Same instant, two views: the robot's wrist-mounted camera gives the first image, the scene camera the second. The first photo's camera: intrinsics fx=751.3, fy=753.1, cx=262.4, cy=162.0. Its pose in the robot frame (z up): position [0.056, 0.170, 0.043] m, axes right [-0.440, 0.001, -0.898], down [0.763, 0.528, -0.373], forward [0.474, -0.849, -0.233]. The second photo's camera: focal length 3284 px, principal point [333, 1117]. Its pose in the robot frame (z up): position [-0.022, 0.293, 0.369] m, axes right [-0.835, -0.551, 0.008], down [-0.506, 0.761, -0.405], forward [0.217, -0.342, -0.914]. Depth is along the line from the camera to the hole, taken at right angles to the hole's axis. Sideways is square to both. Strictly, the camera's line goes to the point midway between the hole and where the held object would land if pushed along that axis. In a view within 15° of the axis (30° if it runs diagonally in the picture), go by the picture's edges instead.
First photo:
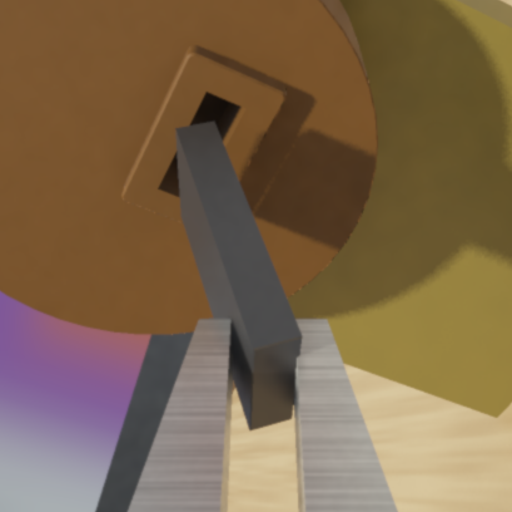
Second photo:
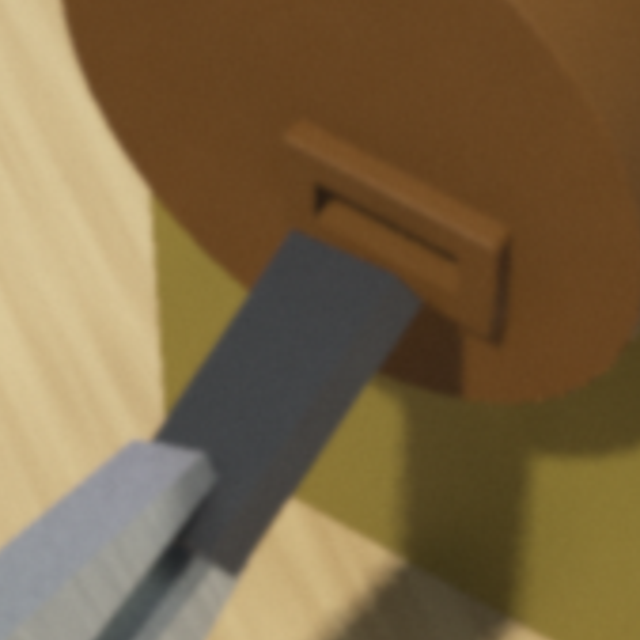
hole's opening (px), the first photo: [200, 150]
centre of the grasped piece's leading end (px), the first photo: [196, 170]
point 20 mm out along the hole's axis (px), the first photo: [191, 215]
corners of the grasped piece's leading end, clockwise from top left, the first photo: [175, 127], [214, 120], [215, 208], [180, 215]
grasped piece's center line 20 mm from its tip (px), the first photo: [227, 257]
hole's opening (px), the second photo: [385, 238]
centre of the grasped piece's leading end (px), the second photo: [357, 264]
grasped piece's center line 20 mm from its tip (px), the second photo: [271, 392]
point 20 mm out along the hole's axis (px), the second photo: [301, 342]
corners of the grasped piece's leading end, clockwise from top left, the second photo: [292, 228], [397, 274], [423, 301], [319, 254]
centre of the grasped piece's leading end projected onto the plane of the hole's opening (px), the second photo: [380, 236]
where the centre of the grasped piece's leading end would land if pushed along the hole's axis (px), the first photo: [198, 154]
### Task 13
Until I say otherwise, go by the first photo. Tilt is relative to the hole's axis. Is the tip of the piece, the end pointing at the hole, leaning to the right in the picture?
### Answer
No
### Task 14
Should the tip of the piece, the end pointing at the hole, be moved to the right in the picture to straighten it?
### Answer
Yes
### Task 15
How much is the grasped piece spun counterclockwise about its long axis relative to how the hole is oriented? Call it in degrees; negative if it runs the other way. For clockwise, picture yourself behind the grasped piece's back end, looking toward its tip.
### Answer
26
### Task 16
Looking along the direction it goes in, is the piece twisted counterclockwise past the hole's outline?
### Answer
Yes.
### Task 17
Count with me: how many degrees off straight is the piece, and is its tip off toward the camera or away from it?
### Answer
10 degrees, toward the camera.
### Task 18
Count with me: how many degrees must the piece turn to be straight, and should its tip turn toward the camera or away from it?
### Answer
10 degrees, away from the camera.
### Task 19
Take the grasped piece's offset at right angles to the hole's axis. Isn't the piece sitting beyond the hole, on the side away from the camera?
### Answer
Yes
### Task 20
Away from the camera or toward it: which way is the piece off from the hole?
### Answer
away
